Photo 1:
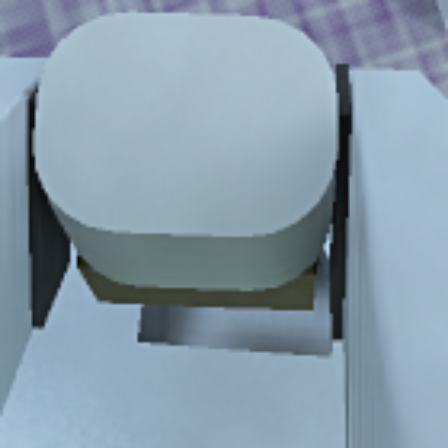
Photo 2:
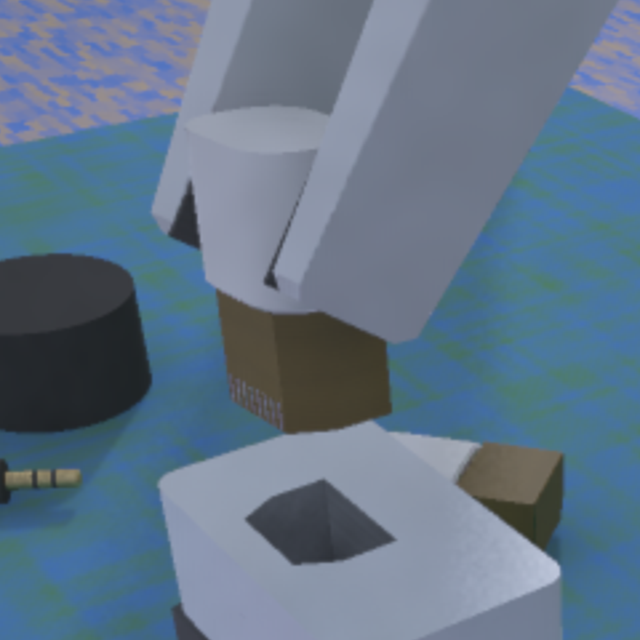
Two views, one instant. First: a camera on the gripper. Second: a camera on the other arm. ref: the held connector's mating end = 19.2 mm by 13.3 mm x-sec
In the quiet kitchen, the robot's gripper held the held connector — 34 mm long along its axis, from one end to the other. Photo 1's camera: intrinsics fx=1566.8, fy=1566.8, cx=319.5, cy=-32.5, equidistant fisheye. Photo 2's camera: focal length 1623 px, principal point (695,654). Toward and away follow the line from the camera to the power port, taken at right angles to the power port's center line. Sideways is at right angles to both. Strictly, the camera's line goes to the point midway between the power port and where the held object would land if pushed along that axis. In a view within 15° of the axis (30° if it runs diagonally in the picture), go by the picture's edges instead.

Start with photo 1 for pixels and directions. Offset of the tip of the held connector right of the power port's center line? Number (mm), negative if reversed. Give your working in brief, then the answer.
Lower end at (208,235), power port at (240,284)
Gap along the axis ≈ 18.3 mm
Pushed straight in, it lands at (230,287)
Its miss has a component of 10.1 px left
Scale that way ≈ 9.86 px/mm
Offset = 10.1 / 9.86 = 1.0 mm
So: -1.0

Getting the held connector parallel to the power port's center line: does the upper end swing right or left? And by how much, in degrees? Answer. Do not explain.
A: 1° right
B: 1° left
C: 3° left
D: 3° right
C

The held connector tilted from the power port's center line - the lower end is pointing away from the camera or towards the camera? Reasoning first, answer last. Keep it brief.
Lower end at (208,235)
30 mm back along its center line: (189,139)
If it were straight, that would be at (159,116)
The difference has a component of 31.6 px towards the camera
At about 12.78 px/mm, that's 31.6 / 12.78 = 2.5 mm
Its upper end leans asin(2.5 / 30) = 5° that way, so its lower end points away from the camera
So: away
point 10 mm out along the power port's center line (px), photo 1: (229,257)
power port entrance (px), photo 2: (314,524)
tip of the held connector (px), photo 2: (305,404)
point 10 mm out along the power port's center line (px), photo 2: (306,459)
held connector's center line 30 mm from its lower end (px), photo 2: (278,165)
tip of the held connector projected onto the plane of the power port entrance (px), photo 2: (321,527)
